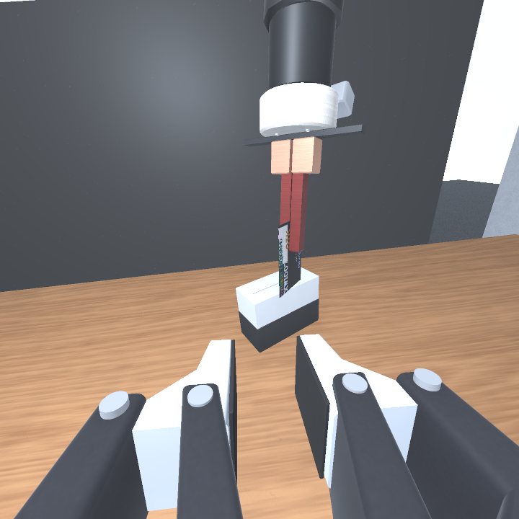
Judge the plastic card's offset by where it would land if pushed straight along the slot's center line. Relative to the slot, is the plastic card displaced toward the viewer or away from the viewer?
Toward the viewer

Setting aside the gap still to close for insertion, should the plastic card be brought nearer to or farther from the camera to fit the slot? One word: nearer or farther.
farther

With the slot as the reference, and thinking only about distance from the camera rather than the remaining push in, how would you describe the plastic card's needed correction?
Further from the camera

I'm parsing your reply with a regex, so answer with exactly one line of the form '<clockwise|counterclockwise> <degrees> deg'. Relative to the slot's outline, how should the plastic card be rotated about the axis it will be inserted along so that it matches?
clockwise 22 deg

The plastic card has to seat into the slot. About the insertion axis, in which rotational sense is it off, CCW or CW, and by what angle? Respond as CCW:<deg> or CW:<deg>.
CCW:22

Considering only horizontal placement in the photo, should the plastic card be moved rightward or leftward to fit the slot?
It should be moved leftward.

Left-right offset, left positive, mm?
-25.3 mm
